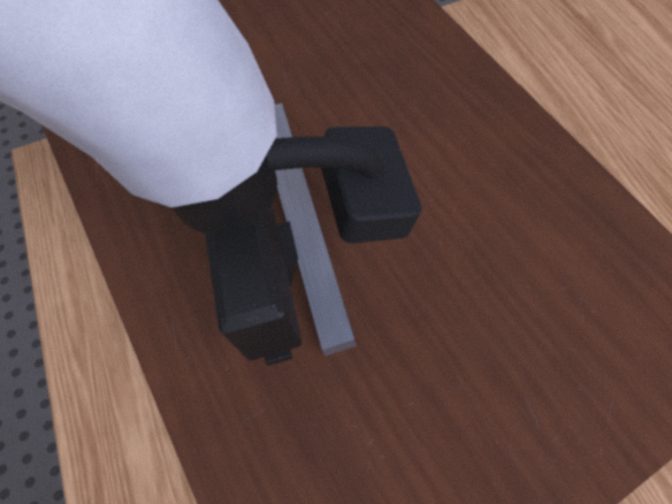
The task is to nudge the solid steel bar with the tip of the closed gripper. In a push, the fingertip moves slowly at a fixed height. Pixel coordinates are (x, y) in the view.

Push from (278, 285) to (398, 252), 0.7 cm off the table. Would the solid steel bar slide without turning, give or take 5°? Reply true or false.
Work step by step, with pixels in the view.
In the view, it goes mostly right.
The center of mass is at (301, 215).
The push's line passes below the center of mass.
Pushing right, below the center of mass, turns it counterclockwise.
Answer: false
